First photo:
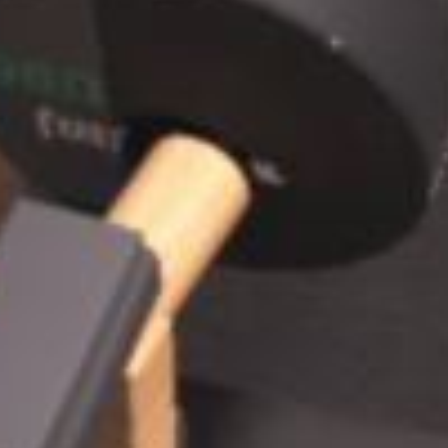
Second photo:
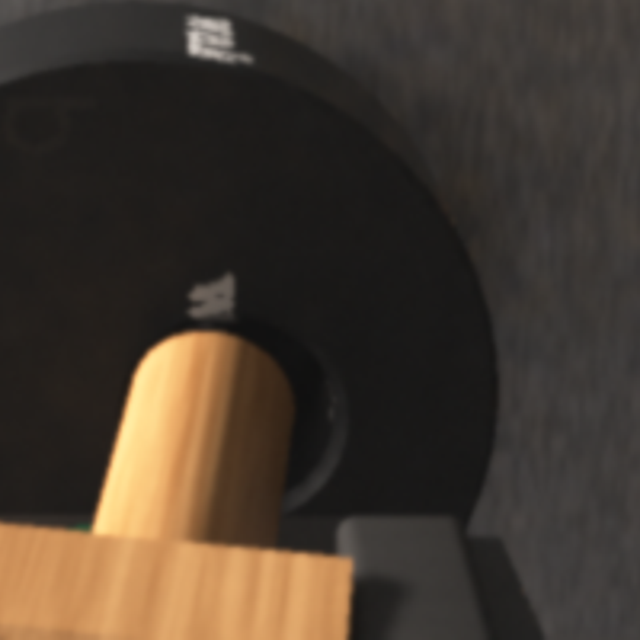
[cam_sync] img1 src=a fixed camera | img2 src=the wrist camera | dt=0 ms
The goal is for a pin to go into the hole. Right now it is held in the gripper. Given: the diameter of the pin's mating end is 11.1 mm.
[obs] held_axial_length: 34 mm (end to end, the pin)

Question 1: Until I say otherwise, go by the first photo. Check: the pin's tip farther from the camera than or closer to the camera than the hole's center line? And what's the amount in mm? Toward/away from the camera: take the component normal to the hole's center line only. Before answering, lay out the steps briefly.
The first photo: tip at (199, 178), hole at (183, 162)
The second photo: tip at (212, 401), hole at (232, 419)
Let g be the gap along the axis, d the offset away from the first photo's camera, and s the offset to the right in the first photo
s ≈ 2.1 mm
In the first photo it looks 1.0 mm out along the axis: 0.85 g + 0.53 d = 1.0
In the second photo it looks -1.2 mm across the axis (right is positive): 0.93 d + 0.36 s = -1.2
Solving: g = 2.5 mm, d = -2.1 mm
So: 2.1 mm closer
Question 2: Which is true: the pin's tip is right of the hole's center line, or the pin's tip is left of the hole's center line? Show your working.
Tip at (199, 178), hole at (183, 162)
Gap along the axis ≈ 2.4 mm
Pushed straight in, it lands at (206, 159)
Its miss has a component of 20.7 px right
Scale that way ≈ 9.81 px/mm
Offset = 20.7 / 9.81 = 2.1 mm
So: Right
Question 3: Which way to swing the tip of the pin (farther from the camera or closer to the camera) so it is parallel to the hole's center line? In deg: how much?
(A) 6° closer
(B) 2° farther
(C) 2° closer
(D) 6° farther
A
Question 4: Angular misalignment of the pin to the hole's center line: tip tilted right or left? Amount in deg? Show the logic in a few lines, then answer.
Tip at (199, 178)
10 mm back along its center line: (154, 244)
If it were straight, that would be at (169, 257)
The difference has a component of 18.7 px left
At about 9.96 px/mm, that's 18.7 / 9.96 = 1.9 mm
Its tail end leans asin(1.9 / 10) = 11° that way, so its tip points right
So: 11° right
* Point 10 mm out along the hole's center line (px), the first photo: (153, 240)
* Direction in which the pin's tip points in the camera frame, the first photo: [0.40, -0.66, 0.63]
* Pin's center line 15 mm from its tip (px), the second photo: (182, 551)
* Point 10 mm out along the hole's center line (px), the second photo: (238, 495)
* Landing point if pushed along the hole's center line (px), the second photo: (211, 385)
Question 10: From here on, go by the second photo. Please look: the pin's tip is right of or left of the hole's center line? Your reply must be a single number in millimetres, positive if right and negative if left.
-1.2
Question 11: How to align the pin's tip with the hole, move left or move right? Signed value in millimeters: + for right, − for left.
+1.2
